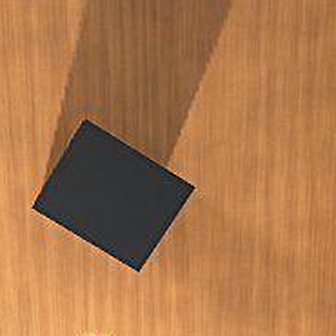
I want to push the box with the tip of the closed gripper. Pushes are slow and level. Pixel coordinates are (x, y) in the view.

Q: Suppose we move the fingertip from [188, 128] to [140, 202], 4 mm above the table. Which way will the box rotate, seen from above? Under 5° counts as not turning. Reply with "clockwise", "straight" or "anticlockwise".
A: clockwise
